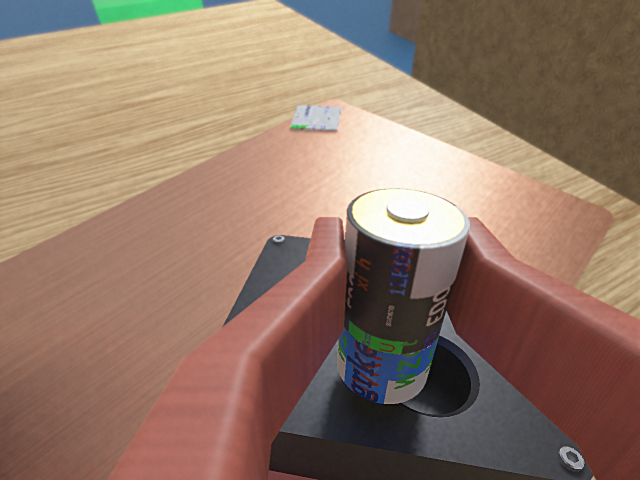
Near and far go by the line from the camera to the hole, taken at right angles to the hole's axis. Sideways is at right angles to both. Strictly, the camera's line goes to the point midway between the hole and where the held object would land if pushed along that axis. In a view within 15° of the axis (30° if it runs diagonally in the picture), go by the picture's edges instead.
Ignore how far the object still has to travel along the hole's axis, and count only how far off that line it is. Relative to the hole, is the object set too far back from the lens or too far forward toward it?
Too far forward toward the lens, 9.0 mm.
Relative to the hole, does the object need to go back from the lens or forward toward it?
Back from the lens, 9.0 mm.
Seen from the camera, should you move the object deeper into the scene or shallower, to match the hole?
Deeper
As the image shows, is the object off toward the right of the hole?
No
